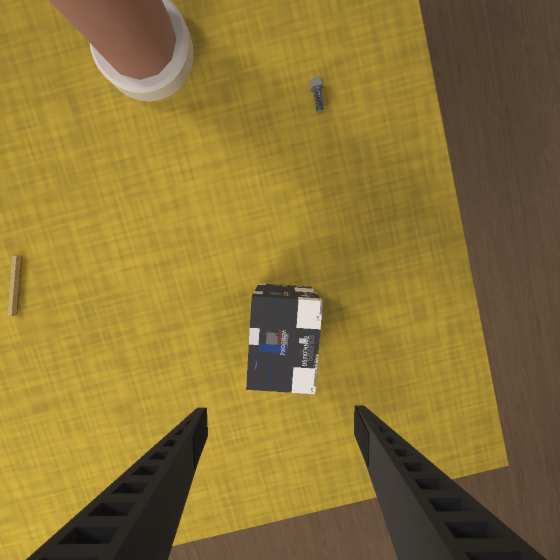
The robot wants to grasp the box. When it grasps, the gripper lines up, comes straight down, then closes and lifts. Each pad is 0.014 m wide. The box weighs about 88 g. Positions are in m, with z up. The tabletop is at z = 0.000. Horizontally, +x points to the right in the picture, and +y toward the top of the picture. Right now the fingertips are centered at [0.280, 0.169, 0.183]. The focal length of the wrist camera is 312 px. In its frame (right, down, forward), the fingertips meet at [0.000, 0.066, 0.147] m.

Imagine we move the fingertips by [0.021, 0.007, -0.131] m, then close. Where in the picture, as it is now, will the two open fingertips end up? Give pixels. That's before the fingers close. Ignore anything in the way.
[264, 331] and [342, 330]

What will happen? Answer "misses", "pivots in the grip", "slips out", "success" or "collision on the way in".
collision on the way in

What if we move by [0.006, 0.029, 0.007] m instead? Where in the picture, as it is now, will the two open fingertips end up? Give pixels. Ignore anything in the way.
[215, 369] and [372, 367]

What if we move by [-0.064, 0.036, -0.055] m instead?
[125, 320] and [234, 318]

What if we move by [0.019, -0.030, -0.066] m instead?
[258, 409] and [358, 408]

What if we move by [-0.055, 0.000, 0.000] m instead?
[91, 422] and [238, 420]

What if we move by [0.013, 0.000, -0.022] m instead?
[240, 398] and [367, 397]

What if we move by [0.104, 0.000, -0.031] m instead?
[402, 391] and [523, 389]

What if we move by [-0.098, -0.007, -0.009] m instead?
[16, 424] and [153, 422]

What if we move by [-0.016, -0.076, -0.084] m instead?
[214, 454] and [304, 453]
